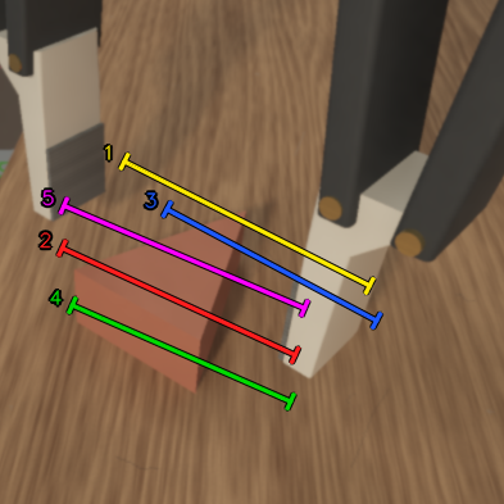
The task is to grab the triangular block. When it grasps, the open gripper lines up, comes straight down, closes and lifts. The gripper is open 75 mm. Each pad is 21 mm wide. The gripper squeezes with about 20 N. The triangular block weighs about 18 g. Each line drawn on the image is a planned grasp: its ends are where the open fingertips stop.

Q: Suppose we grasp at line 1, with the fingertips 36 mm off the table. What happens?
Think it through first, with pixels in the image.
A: Open fingertips: (124, 161) and (369, 285)
Way in: clear.
Between the pads: nothing. They close 17 mm short of it.
Answer: The fingers miss it, and close on air.
